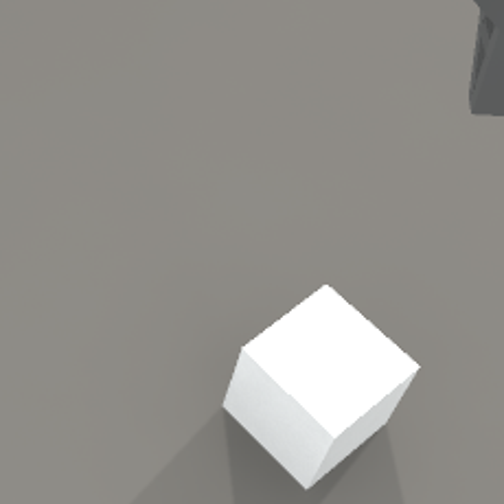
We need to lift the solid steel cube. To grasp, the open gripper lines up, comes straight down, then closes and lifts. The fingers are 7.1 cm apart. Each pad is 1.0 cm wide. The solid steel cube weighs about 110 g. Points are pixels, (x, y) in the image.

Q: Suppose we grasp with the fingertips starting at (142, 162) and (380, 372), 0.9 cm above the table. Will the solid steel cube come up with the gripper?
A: No
